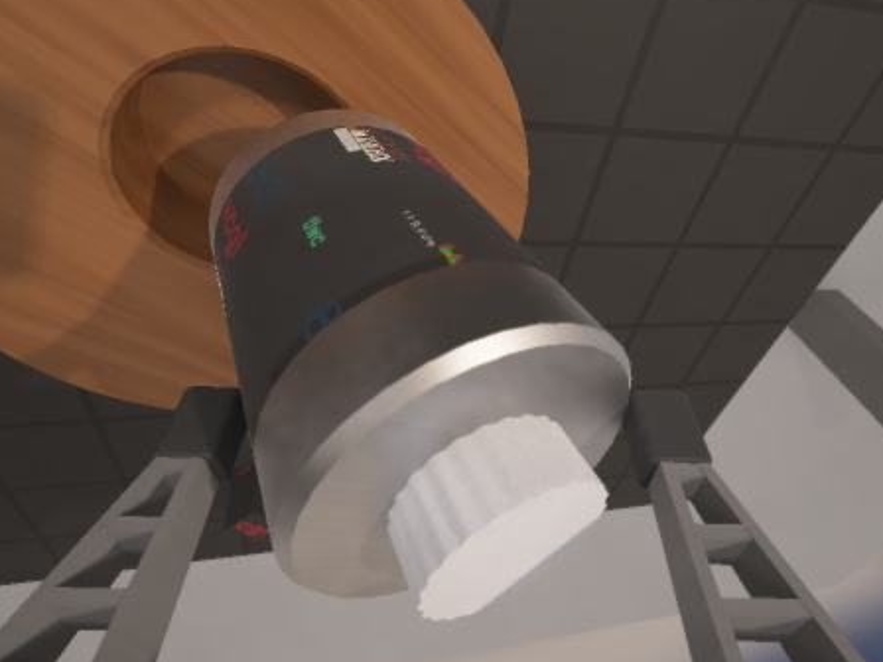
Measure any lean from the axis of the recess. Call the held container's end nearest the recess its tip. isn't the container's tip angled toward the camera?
no
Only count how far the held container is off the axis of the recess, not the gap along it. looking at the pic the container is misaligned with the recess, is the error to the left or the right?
to the right
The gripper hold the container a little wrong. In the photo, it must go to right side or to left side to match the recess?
Left side
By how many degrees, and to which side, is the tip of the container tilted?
14° to the left
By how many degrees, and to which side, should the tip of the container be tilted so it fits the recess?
14° to the right
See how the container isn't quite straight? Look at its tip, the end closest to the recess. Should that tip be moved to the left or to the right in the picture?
Right
